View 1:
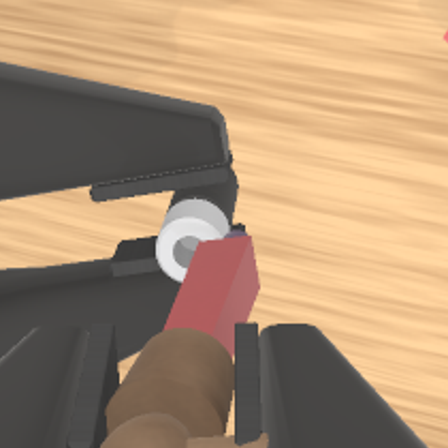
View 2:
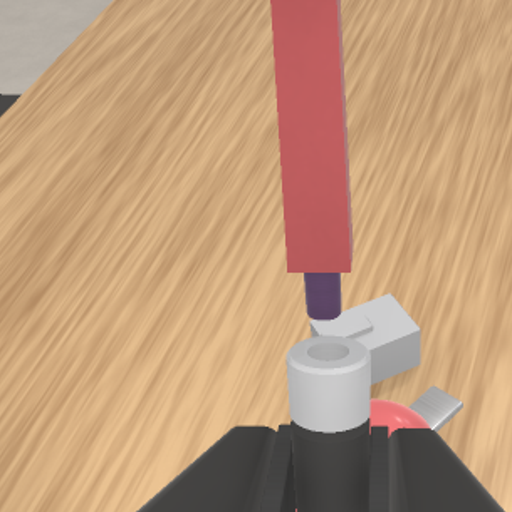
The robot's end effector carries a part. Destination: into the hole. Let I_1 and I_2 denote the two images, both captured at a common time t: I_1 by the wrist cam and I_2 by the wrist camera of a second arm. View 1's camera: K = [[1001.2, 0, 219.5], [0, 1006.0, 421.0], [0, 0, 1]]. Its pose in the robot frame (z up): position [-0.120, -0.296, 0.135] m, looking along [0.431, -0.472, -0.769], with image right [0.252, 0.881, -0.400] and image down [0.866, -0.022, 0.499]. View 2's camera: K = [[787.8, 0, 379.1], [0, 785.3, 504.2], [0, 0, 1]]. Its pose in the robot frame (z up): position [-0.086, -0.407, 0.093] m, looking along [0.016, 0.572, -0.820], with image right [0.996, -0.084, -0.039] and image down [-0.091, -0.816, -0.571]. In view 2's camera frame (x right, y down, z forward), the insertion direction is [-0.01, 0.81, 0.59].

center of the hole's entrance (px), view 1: (190, 252)
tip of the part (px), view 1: (237, 244)
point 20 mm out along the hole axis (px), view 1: (168, 333)
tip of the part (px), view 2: (324, 312)
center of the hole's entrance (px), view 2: (328, 351)
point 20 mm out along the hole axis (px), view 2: (320, 121)
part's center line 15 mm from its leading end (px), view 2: (315, 156)
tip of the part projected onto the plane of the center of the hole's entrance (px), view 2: (324, 326)
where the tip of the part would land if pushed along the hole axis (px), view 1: (238, 239)

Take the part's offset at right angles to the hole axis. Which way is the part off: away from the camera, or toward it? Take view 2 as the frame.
away

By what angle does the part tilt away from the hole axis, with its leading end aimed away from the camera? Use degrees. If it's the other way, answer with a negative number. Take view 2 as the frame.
5

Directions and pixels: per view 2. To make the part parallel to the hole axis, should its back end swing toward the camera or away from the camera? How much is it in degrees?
away, 5°

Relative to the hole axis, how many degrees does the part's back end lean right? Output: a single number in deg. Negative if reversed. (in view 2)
-1

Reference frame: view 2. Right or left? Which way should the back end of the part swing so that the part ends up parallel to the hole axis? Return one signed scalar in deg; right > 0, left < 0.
1
